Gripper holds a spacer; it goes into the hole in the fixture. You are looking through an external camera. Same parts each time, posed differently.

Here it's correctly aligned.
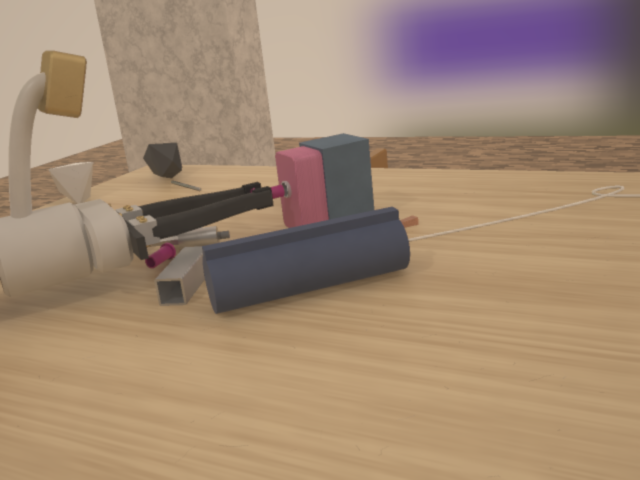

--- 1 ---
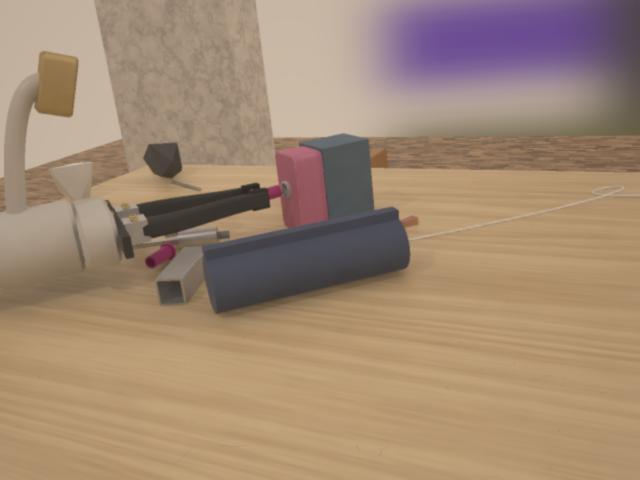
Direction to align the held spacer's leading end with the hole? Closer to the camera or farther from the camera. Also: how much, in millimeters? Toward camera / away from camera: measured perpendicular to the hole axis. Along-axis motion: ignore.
closer, 2 mm
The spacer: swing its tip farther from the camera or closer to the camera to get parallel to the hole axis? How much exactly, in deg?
closer, 6 degrees
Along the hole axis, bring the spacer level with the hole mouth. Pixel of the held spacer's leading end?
[283, 189]

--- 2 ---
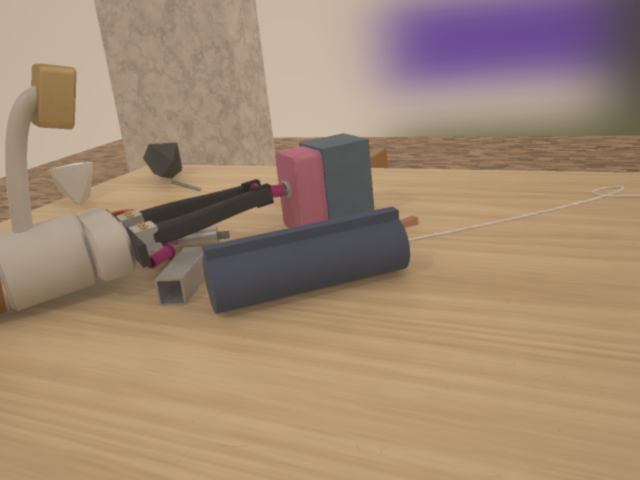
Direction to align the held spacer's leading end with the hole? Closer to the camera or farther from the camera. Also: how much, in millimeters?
0 mm
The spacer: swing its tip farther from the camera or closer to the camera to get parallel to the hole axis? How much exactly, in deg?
closer, 4 degrees
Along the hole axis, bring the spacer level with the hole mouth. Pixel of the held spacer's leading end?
[284, 189]

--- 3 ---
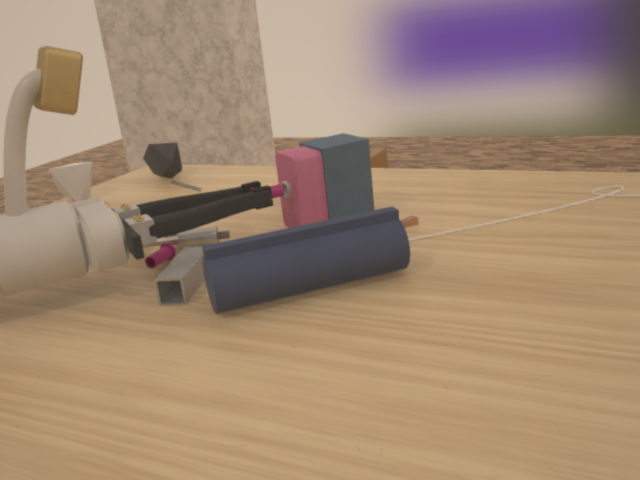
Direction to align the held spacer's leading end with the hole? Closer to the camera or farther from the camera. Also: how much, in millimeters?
farther, 7 mm
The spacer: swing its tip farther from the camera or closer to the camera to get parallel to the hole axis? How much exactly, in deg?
0 degrees
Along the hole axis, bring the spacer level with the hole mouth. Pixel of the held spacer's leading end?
[288, 188]

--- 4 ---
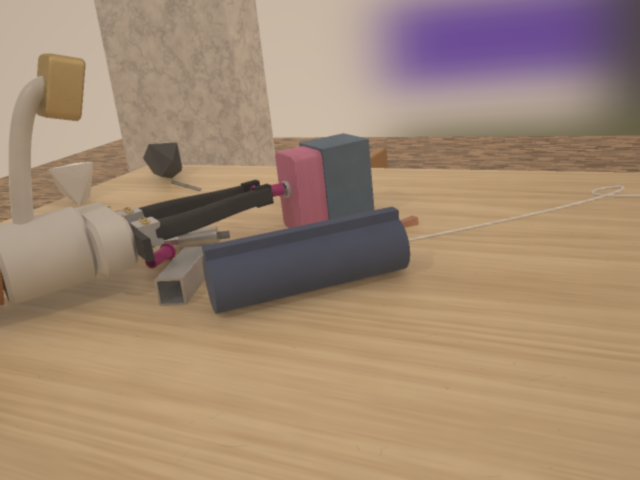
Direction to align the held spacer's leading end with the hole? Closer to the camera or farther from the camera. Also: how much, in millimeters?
farther, 1 mm
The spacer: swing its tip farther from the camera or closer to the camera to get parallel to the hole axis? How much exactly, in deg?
farther, 2 degrees
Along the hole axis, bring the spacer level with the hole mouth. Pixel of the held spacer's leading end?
[284, 188]

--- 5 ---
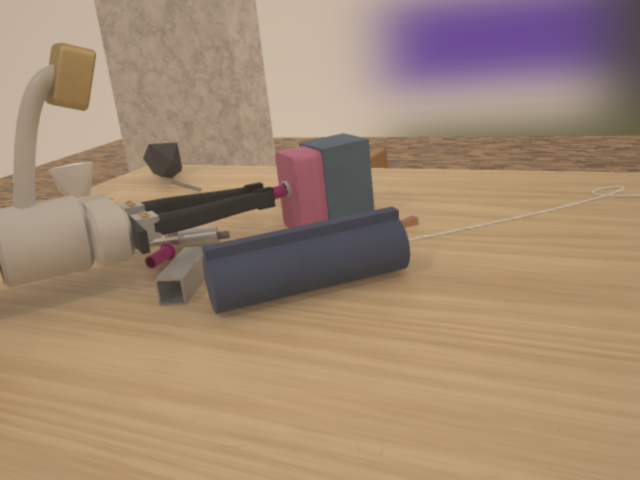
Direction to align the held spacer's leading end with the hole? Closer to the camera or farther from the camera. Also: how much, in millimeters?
closer, 2 mm
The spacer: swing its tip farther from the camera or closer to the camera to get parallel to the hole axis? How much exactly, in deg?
farther, 1 degree
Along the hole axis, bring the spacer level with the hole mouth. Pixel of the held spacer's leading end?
[283, 190]
